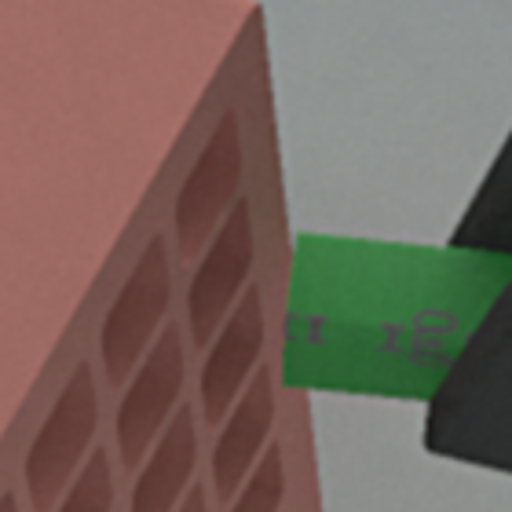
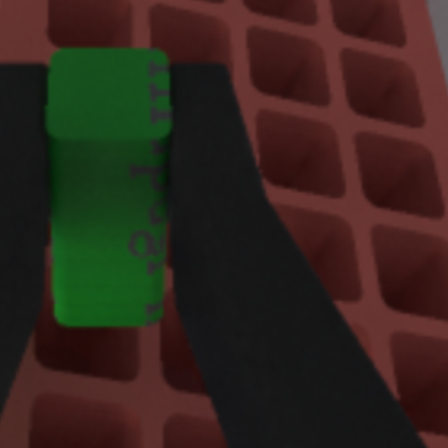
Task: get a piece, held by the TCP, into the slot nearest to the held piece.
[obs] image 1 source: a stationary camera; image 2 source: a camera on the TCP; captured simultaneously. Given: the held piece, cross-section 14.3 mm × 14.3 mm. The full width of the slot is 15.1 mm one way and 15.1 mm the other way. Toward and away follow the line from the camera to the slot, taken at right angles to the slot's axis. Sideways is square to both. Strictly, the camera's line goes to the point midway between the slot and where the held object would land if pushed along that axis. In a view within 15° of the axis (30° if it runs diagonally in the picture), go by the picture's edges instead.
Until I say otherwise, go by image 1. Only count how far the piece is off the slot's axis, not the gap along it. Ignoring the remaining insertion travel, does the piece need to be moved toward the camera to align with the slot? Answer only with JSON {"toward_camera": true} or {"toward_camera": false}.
{"toward_camera": true}
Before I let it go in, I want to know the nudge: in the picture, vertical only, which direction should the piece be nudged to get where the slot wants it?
Up
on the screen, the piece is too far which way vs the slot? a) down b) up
a
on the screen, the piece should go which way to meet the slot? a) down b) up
b
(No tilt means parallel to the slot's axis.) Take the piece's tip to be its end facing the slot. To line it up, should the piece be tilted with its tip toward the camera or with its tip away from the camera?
Tilt it 13° with its tip away from the camera.
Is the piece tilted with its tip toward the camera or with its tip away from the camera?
It's tilted 13° with its tip toward the camera.
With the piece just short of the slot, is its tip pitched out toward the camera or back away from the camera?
Out toward the camera
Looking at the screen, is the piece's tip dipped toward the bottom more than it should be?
Yes
